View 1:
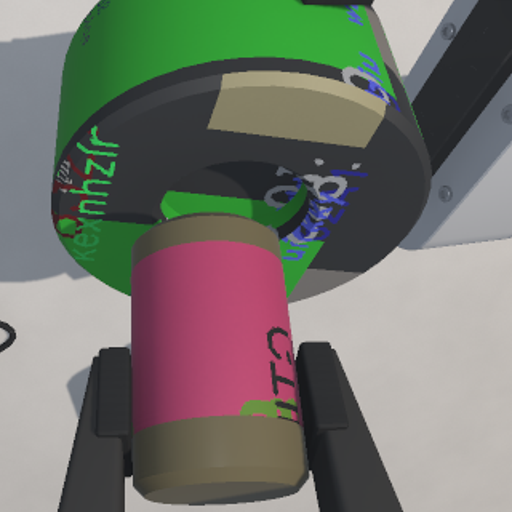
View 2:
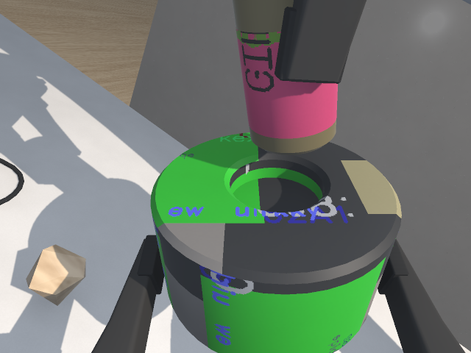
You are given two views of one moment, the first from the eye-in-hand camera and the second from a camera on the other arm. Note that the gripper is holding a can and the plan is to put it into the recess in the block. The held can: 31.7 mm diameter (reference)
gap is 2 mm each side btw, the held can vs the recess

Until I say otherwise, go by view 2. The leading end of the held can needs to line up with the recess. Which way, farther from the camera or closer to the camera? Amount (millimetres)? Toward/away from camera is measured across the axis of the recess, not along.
Closer, 10.7 mm
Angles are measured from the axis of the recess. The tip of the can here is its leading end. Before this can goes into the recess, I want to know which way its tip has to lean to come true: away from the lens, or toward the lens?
Toward the lens
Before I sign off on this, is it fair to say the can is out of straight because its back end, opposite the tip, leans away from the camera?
No
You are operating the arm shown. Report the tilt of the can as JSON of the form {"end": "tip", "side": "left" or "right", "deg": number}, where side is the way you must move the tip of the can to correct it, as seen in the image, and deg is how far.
{"end": "tip", "side": "left", "deg": 7}
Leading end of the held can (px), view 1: (204, 244)
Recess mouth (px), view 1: (235, 217)
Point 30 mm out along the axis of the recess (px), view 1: (248, 331)
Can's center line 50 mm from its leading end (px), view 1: (221, 492)
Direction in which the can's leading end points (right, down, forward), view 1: [-0.04, -0.86, 0.50]
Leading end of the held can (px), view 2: (292, 135)
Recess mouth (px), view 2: (276, 178)
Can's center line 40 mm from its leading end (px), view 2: (286, 20)
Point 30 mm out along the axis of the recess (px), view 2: (282, 101)
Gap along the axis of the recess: 13.0 mm
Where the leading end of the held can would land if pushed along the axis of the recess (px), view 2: (289, 165)
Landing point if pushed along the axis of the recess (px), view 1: (200, 197)
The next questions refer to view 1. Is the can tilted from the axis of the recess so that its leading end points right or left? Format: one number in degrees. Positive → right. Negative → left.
1
